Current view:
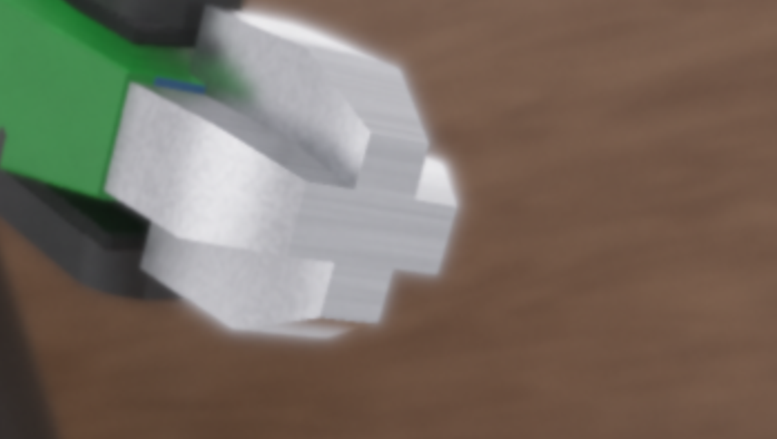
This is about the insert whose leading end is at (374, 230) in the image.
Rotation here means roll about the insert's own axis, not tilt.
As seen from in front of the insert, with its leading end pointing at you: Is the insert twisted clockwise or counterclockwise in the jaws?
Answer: clockwise
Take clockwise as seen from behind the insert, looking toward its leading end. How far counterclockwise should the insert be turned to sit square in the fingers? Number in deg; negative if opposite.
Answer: -7
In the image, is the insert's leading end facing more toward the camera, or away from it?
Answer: toward
